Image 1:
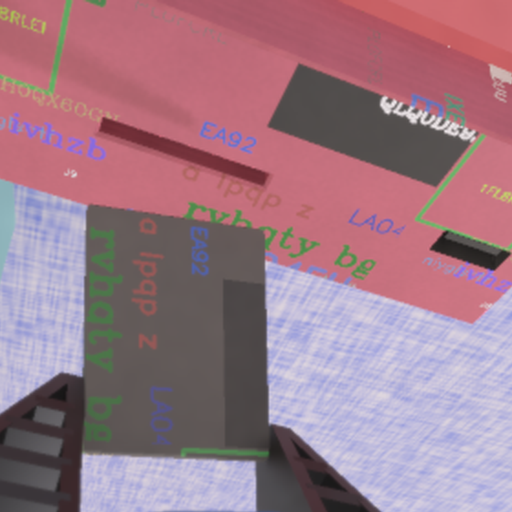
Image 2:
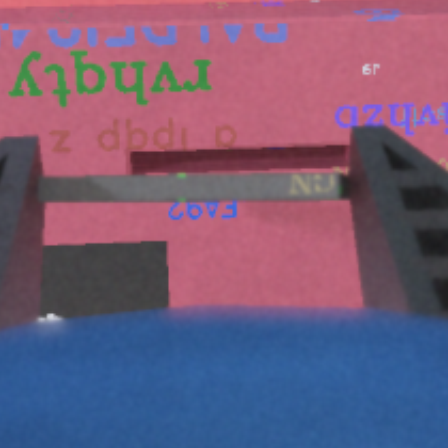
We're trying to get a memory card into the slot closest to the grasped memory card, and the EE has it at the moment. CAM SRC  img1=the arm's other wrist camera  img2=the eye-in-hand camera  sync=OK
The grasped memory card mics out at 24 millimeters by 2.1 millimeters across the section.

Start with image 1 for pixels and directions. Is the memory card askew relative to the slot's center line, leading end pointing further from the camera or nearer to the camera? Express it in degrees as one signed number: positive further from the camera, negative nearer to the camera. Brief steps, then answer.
If it were straight, the memory card would be seen about 46° from end-on
It's seen about 64° from end-on
Its tail end leans 64 - 46 = 18° further from the camera, so its leading end points nearer to the camera
Final answer: -18
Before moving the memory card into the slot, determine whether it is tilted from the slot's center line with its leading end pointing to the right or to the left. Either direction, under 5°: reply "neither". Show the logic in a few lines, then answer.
Leading end at [177, 219]
30 mm back along its center line: [178, 441]
If it were straight, that would be at [152, 412]
The difference has a component of 31.3 px to the right
At about 8.35 px/mm, that's 31.3 / 8.35 = 3.7 mm
Its tail end leans asin(3.7 / 30) = 7° that way, so its leading end points to the left
Final answer: left
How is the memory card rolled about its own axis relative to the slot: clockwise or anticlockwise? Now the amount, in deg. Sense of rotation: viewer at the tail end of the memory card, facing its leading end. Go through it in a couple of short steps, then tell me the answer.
Across its leading end, its midline runs from [87, 206] to [261, 232]
Matched to the slot, that would run from [87, 206] to [261, 232]
So it's rolled about 0°
Final answer: 0°
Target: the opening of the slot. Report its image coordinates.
[185, 155]
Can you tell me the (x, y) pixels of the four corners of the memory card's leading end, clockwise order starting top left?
[88, 202], [264, 229], [258, 235], [85, 210]
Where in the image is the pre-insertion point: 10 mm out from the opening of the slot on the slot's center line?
[178, 206]
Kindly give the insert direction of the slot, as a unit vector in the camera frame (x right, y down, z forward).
[0.06, -0.87, 0.49]
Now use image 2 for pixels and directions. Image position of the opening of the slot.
[241, 160]
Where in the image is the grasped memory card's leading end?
[245, 191]
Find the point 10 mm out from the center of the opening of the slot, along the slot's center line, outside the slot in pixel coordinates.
[245, 184]
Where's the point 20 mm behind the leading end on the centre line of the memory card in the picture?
[212, 189]
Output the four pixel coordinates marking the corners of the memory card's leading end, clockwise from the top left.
[130, 182], [363, 179], [363, 200], [130, 203]
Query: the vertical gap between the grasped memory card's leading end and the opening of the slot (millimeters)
12.4
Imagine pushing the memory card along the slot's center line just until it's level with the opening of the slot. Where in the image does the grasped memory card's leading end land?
[240, 161]
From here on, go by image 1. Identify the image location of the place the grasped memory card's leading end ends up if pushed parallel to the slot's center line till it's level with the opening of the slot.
[186, 154]
